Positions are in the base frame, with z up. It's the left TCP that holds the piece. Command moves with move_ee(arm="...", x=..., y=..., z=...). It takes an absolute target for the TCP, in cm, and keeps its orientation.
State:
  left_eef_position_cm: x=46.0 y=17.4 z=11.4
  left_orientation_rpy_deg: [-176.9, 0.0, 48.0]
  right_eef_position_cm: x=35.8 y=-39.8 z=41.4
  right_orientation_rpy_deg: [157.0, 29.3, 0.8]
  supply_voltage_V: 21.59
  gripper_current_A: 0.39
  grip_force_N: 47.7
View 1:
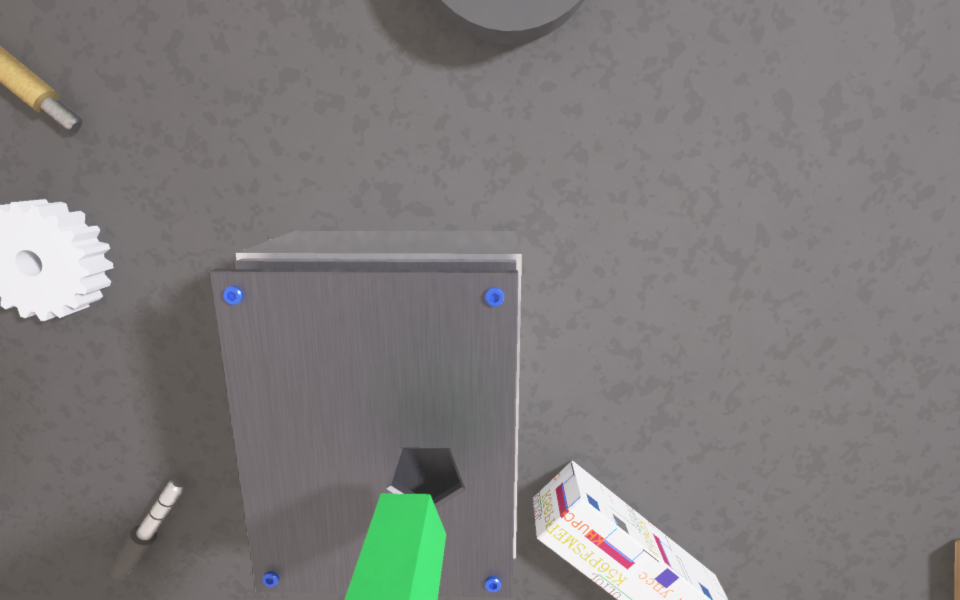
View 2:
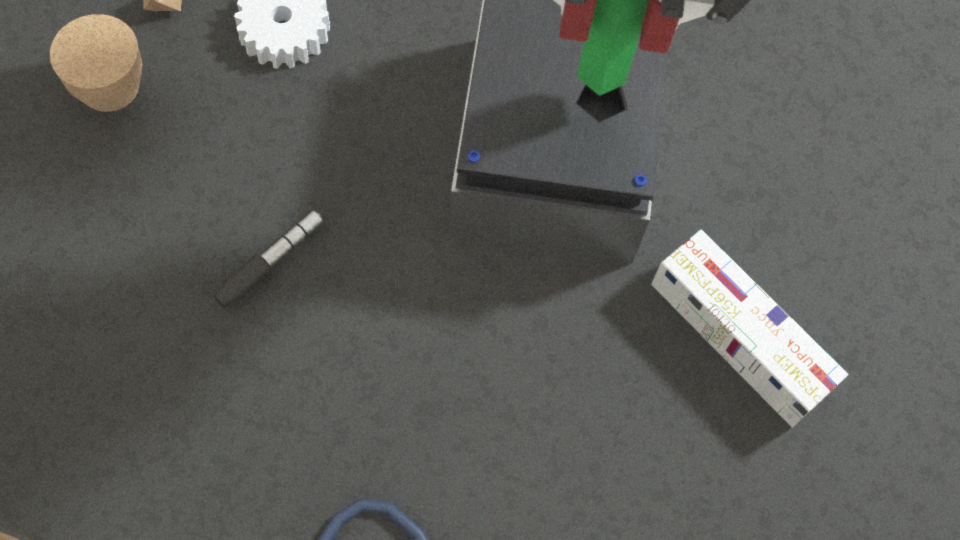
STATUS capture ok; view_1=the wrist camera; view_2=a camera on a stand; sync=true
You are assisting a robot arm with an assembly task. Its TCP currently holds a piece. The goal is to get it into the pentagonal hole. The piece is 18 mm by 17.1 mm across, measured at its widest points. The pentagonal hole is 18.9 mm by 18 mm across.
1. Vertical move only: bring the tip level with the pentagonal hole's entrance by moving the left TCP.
move_ee(arm="left", x=46.0, y=17.4, z=9.7)

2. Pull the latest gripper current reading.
0.39 A
